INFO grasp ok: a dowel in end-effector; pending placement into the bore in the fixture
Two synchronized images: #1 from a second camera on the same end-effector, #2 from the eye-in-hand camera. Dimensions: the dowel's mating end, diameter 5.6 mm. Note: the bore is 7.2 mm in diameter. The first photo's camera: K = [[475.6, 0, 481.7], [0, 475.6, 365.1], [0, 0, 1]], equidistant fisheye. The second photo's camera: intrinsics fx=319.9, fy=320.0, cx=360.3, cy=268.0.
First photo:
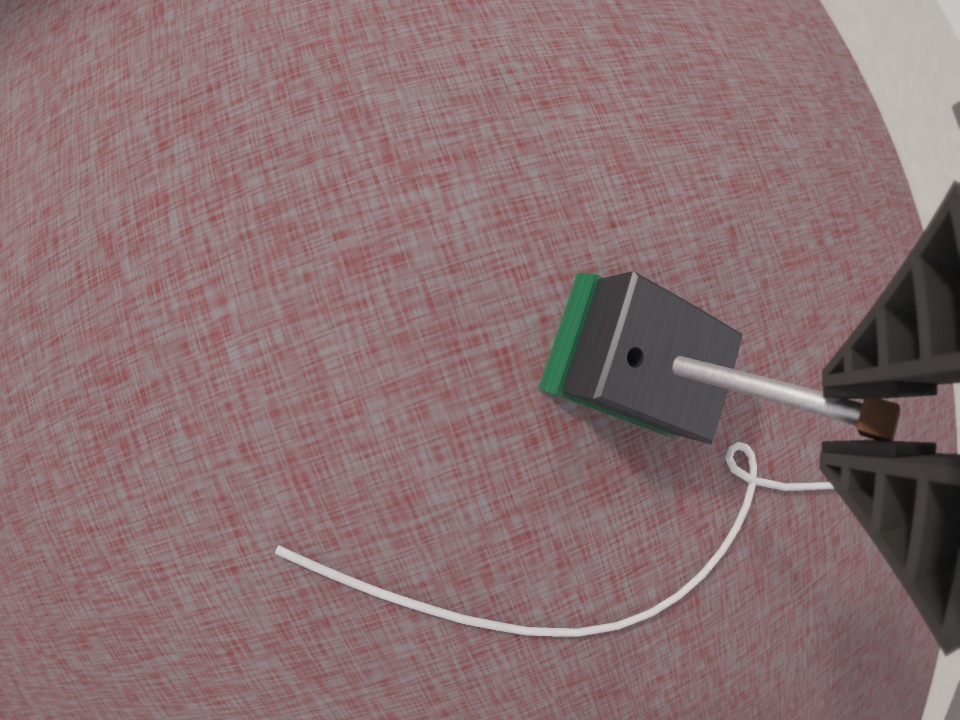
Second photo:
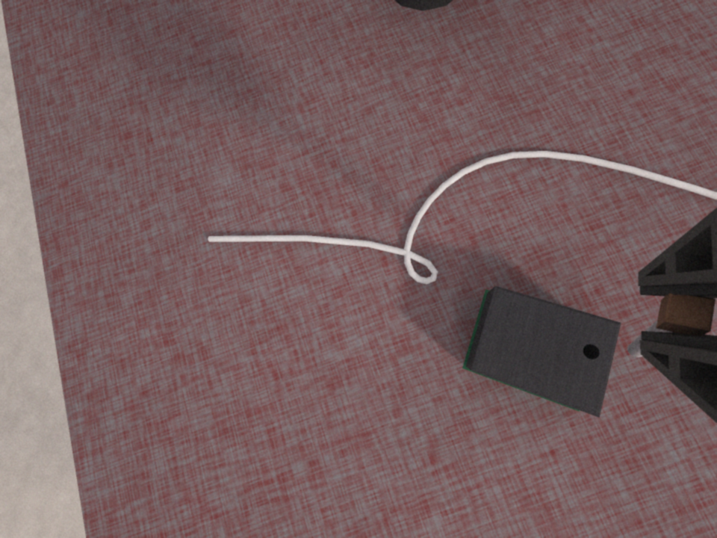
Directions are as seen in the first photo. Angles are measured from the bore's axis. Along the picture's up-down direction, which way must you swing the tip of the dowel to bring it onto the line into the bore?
Downward
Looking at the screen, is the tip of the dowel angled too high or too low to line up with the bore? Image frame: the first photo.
Too high
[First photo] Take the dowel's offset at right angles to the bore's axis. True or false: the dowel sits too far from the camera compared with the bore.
False
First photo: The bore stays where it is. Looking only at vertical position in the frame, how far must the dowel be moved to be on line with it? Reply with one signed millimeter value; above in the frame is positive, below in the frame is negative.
+1.7 mm
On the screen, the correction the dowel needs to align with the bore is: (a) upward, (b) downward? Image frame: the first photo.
(a) upward
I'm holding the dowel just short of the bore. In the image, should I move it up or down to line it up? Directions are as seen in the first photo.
up
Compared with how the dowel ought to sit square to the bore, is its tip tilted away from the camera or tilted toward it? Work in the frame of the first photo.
Toward it
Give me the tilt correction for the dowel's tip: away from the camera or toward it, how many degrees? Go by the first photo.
Away from the camera, 18°
